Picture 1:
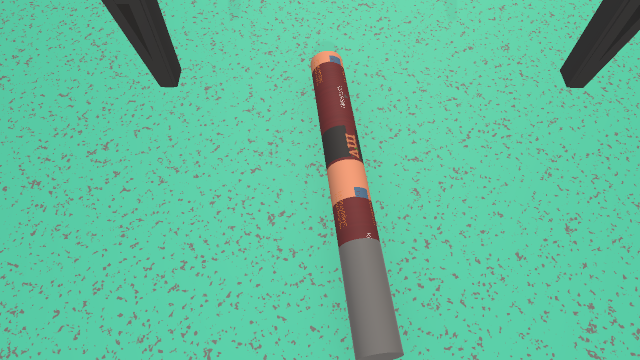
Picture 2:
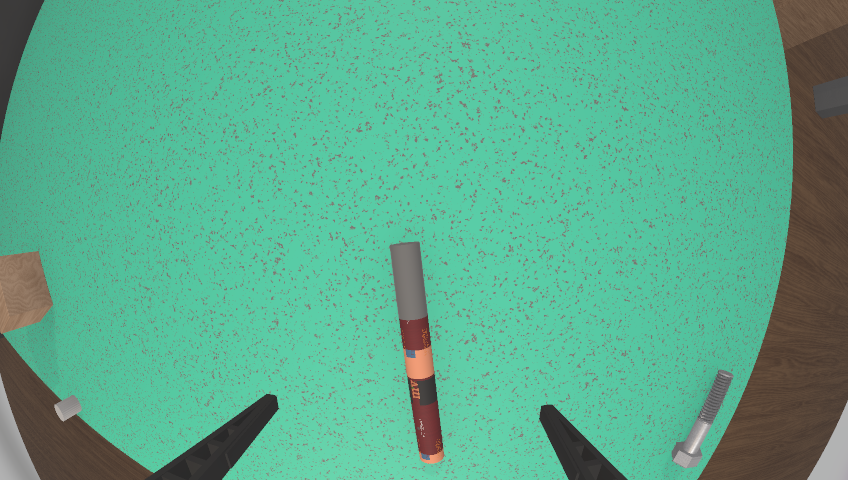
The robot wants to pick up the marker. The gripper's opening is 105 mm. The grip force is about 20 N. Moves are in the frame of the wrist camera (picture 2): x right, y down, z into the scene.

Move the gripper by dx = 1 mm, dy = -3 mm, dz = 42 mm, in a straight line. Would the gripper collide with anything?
No.

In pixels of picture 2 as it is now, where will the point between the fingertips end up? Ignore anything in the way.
[412, 368]

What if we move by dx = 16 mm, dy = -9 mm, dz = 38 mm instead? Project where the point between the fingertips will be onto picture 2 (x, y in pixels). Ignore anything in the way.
[442, 360]
